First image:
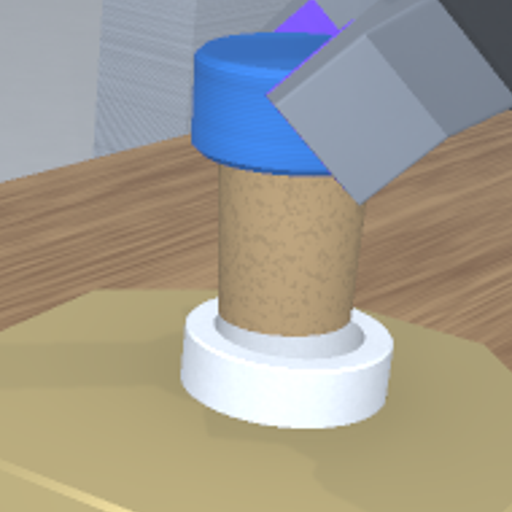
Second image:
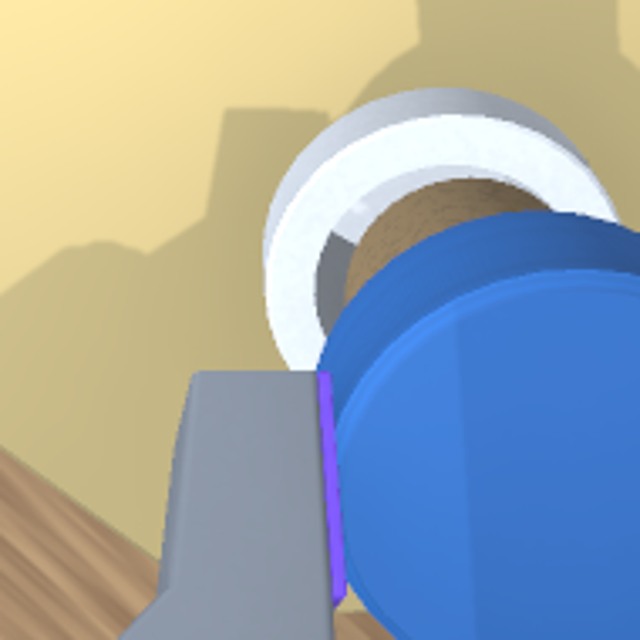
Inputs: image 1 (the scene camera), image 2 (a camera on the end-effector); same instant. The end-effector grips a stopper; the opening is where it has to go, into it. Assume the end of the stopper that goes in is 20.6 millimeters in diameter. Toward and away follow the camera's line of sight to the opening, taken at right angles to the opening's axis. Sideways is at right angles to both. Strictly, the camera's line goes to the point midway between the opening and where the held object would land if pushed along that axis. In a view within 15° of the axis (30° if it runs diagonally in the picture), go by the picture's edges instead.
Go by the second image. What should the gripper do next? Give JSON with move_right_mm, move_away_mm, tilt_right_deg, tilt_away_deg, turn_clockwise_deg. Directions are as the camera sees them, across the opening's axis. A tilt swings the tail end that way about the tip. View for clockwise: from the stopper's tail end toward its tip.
{"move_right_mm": -1.3, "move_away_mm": 0.3, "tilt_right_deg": -2, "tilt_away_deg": 2, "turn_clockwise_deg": 0}
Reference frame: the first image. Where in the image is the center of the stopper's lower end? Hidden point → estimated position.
[284, 312]
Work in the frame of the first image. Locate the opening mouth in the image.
[289, 329]
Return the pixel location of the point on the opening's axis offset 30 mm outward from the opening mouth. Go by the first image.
[313, 124]
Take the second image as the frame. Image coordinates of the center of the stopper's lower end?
[462, 288]
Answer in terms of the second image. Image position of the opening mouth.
[445, 287]
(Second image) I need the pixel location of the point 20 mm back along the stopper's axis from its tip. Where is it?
[509, 384]
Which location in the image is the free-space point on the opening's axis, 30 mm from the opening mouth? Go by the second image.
[499, 455]
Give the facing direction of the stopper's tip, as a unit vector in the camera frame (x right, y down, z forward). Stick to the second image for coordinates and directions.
[0.09, -0.35, 0.93]
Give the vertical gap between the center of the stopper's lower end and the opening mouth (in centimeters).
0.2
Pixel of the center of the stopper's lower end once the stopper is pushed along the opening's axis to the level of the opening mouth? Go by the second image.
[459, 279]
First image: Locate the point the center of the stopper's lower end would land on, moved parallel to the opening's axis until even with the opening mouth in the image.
[282, 325]
